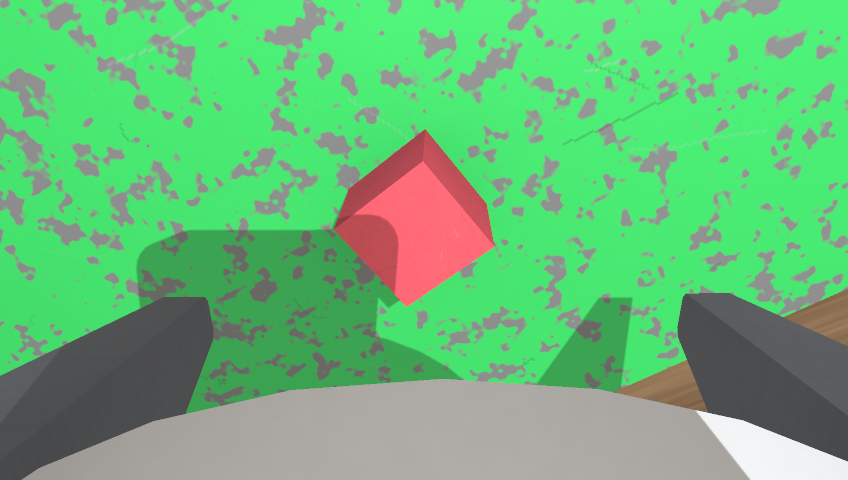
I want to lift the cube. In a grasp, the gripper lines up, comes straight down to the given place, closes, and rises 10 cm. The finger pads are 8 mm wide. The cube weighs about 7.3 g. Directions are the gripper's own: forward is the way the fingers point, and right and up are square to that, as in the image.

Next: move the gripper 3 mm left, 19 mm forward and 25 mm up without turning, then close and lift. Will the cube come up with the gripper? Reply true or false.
false
